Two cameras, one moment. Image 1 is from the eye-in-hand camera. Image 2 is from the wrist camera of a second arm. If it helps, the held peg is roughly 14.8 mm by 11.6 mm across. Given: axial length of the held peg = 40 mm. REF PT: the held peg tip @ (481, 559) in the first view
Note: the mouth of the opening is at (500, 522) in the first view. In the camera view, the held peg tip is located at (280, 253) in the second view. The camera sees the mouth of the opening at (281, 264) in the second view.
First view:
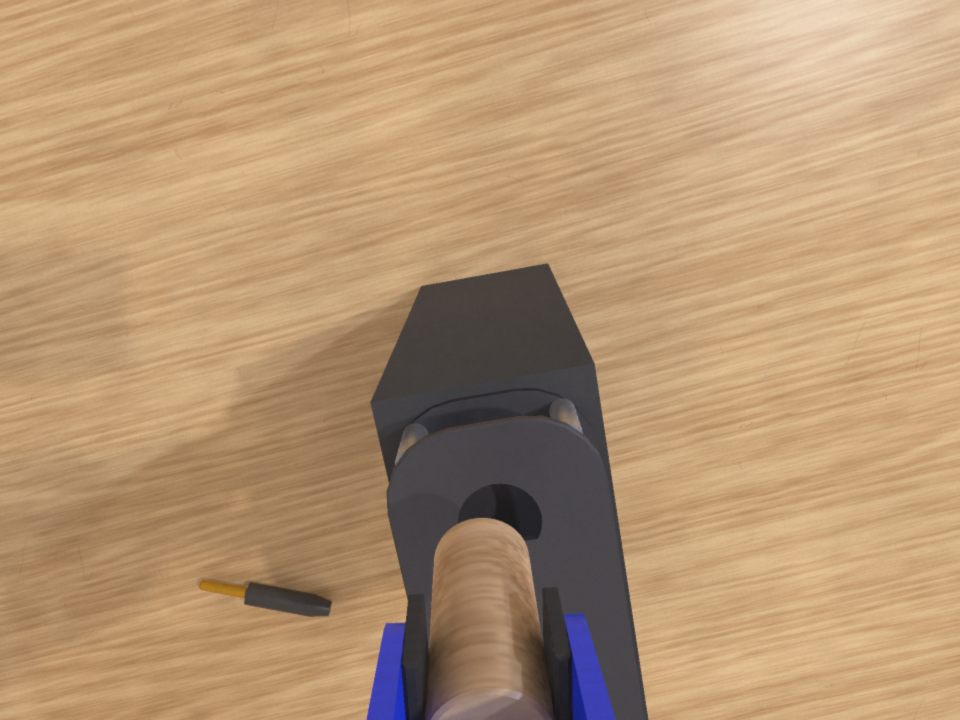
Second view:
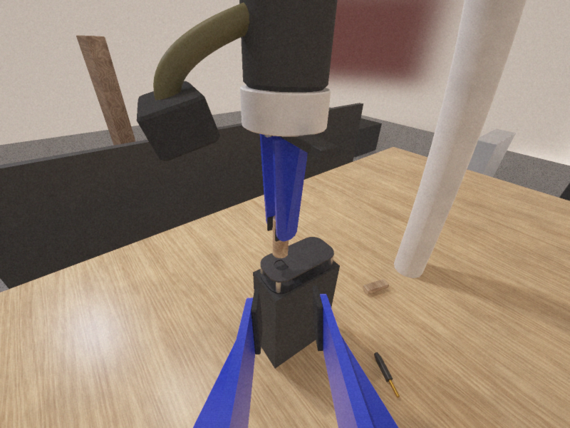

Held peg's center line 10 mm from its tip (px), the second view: (280, 245)
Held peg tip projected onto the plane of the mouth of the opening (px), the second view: (279, 267)
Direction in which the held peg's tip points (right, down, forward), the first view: [-0.02, -0.29, 0.96]
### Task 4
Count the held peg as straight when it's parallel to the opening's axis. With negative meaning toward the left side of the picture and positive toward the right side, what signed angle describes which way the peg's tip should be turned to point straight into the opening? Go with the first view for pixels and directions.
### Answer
+1.9°
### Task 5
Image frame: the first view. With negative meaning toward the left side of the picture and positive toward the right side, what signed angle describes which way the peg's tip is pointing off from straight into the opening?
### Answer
-1.9°
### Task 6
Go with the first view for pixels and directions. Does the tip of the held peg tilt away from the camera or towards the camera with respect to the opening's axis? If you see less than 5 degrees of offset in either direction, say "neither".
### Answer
neither
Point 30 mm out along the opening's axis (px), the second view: (282, 241)
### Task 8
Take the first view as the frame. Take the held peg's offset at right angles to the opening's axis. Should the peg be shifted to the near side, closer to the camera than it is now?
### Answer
No
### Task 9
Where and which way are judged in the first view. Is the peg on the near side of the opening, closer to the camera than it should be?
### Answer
Yes
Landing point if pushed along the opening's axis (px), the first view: (482, 505)
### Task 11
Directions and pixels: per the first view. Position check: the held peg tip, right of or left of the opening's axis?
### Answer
Left
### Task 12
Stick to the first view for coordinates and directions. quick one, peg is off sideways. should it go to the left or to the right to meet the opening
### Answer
to the right
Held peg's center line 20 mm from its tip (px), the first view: (485, 637)
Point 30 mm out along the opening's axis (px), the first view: (503, 617)
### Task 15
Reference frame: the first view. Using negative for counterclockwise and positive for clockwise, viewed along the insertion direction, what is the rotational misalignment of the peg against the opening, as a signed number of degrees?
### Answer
-5.5°
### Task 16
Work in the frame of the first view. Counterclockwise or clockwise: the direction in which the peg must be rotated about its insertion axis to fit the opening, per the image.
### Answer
clockwise
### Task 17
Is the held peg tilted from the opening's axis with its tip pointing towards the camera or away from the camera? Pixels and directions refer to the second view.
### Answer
Towards
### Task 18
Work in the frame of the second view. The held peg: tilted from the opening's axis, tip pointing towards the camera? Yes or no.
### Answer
Yes
